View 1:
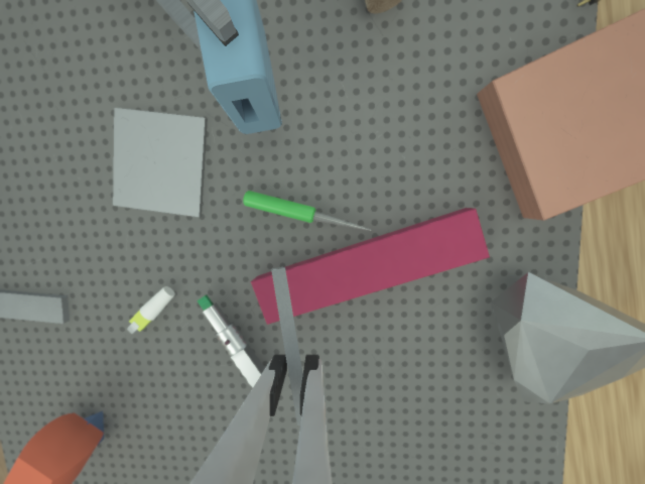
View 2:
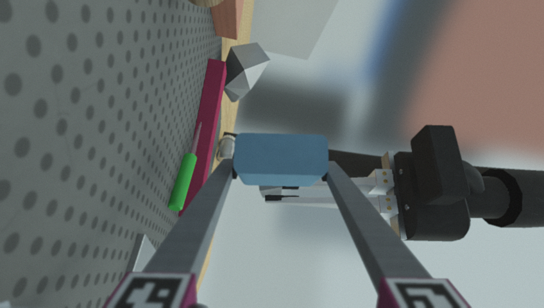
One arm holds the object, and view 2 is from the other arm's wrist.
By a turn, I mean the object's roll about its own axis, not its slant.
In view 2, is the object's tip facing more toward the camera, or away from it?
Toward

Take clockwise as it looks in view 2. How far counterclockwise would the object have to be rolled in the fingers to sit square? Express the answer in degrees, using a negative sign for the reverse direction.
-10

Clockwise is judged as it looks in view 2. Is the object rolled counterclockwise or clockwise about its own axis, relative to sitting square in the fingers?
Counterclockwise
